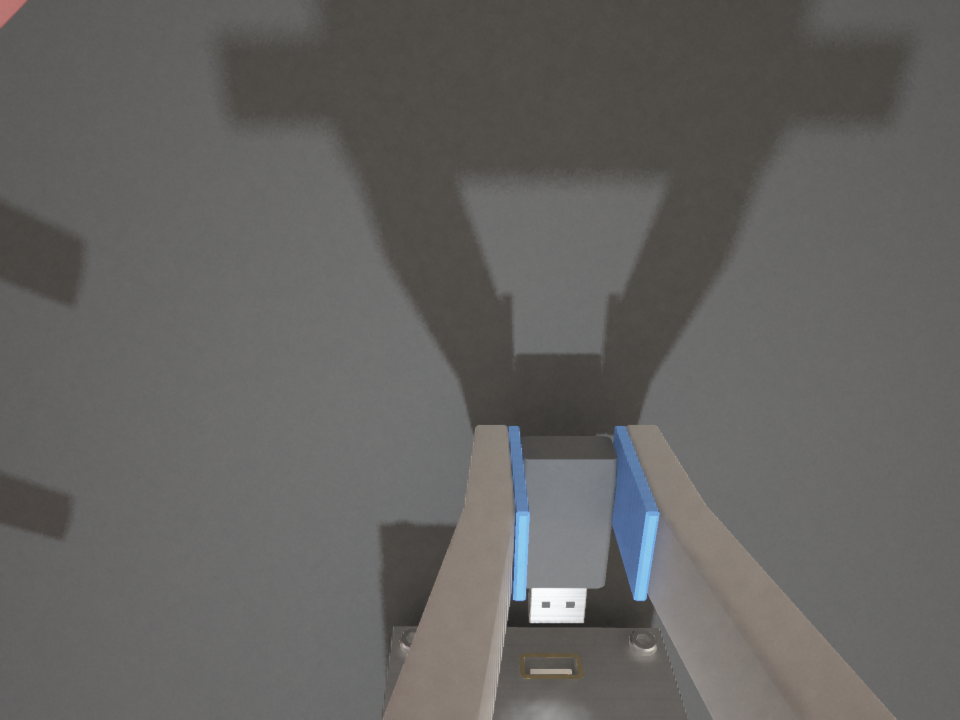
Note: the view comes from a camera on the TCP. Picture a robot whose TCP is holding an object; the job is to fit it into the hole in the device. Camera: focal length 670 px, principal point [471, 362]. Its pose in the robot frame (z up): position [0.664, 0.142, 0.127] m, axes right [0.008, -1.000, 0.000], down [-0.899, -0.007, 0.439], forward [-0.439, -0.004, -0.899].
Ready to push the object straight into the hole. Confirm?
Yes. It's lined up and straight, so push it straight in.
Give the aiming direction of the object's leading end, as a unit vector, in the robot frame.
[-1.00, -0.01, 0.00]
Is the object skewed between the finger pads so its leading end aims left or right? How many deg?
0°
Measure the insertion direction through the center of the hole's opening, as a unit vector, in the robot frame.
[-1.00, 0.00, 0.00]
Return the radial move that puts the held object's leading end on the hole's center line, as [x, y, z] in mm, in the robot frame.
[0.0, 0.1, 0.1]
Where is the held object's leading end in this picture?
[555, 615]
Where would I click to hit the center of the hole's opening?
[550, 665]
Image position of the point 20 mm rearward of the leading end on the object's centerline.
[560, 545]
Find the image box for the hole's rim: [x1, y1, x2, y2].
[523, 657, 578, 674]
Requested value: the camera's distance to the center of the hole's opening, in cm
17.2 cm
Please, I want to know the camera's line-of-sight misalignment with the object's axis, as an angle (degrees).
44
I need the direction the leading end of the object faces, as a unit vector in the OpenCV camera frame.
[0.00, 0.90, 0.44]
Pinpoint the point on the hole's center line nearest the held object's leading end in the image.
[555, 616]
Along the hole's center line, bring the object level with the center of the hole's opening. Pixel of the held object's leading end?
[551, 665]
